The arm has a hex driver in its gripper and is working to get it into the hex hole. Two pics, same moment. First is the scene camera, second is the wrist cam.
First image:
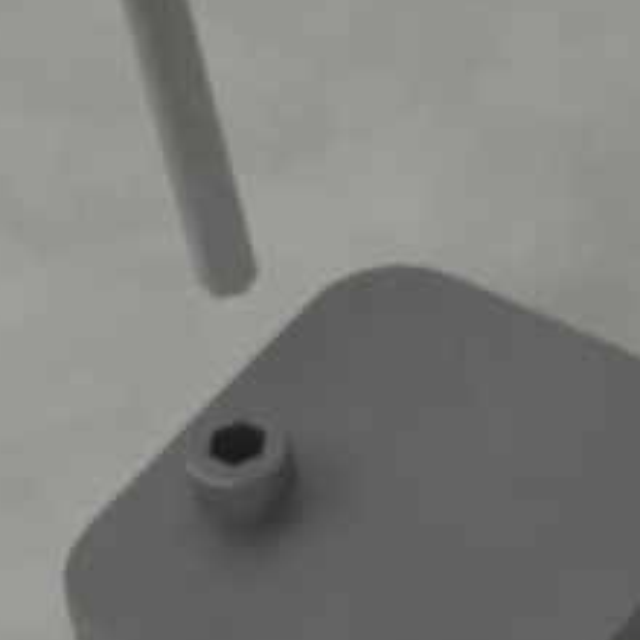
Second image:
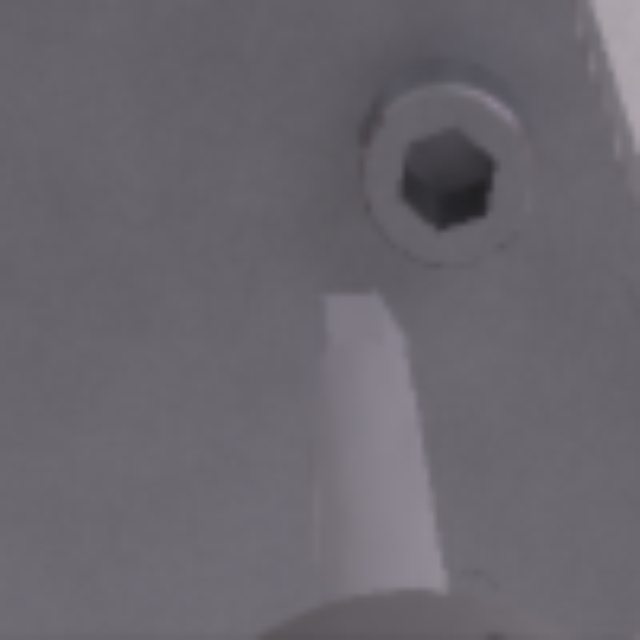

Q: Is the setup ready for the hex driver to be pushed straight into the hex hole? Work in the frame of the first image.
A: Not yet. Swing the hex driver's rear end 3 degrees right and 3 degrees towards the camera, pivoting on its tip. Roll it 18 degrees counterclockwise, as seen from its rear end. Move the hex driver 2.6 mm left and 5.0 mm away from the camera. Then slide it straight in.
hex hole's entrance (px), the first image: [237, 443]
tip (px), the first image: [229, 281]
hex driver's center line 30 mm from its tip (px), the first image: [169, 57]
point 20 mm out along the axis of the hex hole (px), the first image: [210, 317]
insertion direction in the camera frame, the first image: [0.05, 0.72, 0.69]
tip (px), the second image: [352, 338]
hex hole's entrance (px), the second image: [447, 179]
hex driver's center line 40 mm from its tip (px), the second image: [384, 601]
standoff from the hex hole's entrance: 29.3 mm
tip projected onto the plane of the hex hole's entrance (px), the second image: [364, 184]
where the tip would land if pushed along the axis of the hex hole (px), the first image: [267, 470]
